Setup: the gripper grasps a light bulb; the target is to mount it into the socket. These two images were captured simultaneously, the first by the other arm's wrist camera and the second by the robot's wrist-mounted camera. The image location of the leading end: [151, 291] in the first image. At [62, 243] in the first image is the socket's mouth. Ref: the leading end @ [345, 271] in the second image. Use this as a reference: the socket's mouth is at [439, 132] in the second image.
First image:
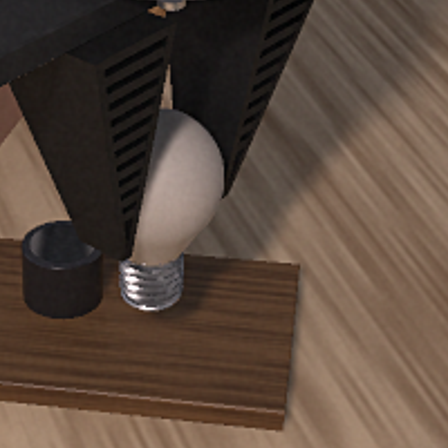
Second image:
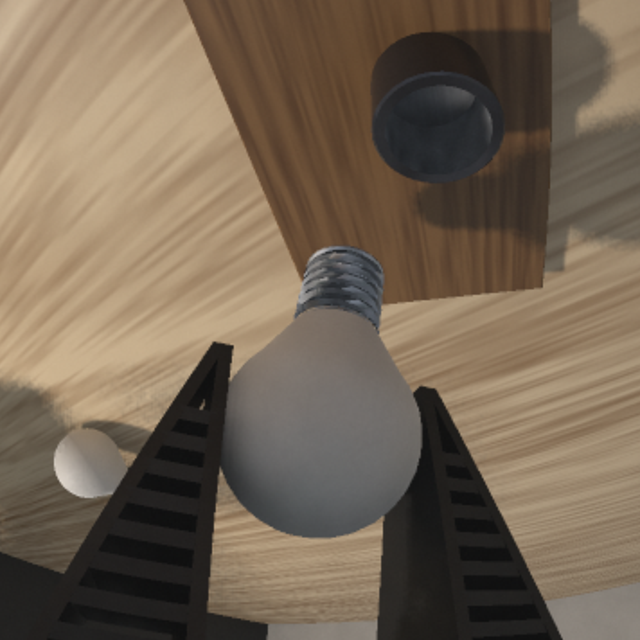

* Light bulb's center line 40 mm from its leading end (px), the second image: [309, 494]
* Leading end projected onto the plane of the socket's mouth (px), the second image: [345, 258]
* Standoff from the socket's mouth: 3 mm
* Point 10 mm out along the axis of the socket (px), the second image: [447, 173]
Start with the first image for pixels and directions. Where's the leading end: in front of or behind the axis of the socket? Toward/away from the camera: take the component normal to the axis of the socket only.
In front
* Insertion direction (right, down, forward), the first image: [0.04, 0.71, 0.70]
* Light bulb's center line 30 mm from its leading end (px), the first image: [153, 184]
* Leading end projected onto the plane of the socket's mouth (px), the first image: [150, 302]
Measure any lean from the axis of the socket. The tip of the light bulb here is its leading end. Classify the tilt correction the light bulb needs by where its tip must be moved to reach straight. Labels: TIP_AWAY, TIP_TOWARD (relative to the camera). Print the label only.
TIP_TOWARD
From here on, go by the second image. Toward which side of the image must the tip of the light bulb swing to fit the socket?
Left
